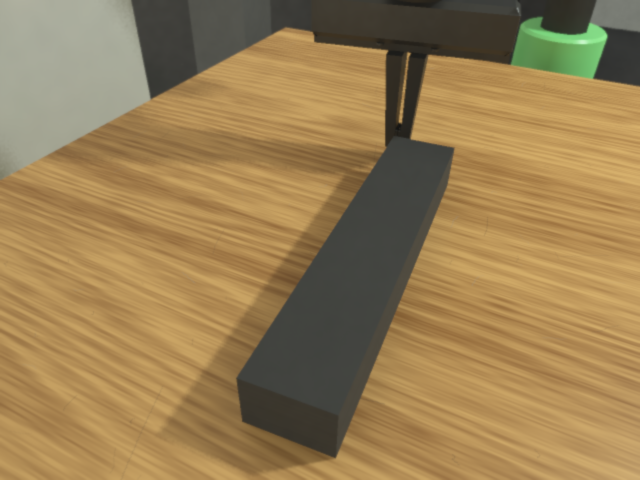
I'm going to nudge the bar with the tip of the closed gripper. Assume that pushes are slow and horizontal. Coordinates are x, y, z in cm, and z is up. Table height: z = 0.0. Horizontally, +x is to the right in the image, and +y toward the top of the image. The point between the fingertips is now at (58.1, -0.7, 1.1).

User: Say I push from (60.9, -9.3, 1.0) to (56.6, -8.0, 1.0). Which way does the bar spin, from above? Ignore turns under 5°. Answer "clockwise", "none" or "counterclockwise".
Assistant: counterclockwise
